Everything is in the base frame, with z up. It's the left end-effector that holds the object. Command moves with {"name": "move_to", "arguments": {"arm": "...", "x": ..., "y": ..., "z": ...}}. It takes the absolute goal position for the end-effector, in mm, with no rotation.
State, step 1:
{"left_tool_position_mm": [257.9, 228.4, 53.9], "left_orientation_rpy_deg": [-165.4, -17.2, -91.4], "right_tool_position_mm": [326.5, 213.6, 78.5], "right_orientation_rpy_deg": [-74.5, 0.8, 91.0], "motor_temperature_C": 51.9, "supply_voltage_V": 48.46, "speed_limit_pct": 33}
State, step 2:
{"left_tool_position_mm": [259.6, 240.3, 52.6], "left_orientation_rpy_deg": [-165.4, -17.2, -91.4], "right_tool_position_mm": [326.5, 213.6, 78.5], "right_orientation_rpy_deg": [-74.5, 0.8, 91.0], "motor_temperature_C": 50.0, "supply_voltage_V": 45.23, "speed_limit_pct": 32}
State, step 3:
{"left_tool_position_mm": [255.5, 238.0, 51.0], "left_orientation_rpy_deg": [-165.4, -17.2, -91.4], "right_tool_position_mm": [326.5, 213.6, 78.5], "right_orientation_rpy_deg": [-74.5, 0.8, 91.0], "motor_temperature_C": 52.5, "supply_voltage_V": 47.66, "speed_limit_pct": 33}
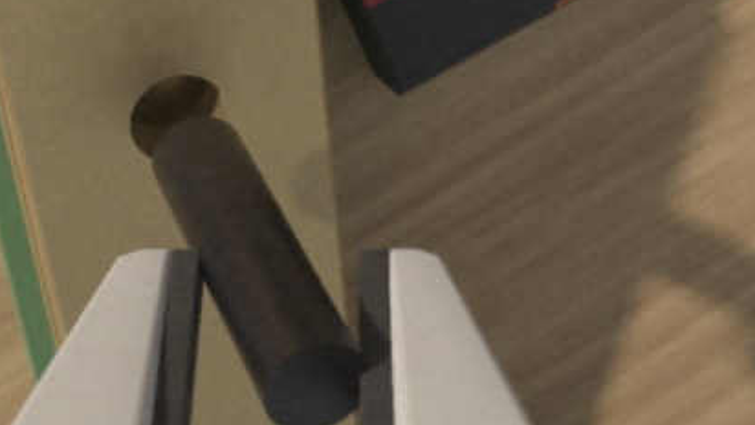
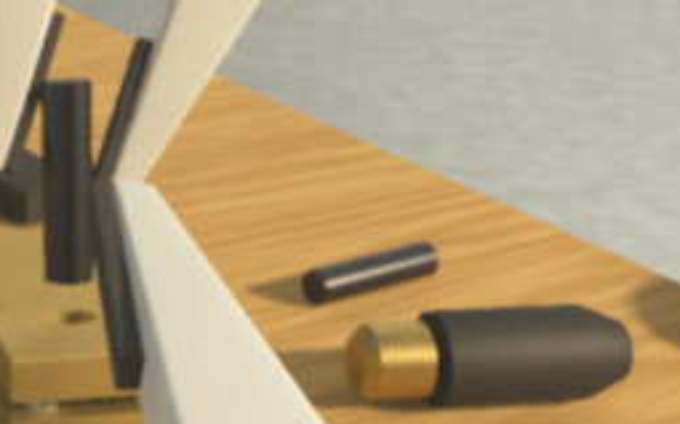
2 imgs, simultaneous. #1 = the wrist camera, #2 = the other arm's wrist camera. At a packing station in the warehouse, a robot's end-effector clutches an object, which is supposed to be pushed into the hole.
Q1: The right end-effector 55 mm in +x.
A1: {"name": "move_to", "arguments": {"arm": "right", "x": 381.5, "y": 213.6, "z": 78.5}}
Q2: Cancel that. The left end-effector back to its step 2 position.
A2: {"name": "move_to", "arguments": {"arm": "left", "x": 259.6, "y": 240.3, "z": 52.6}}
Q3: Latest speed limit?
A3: 33%
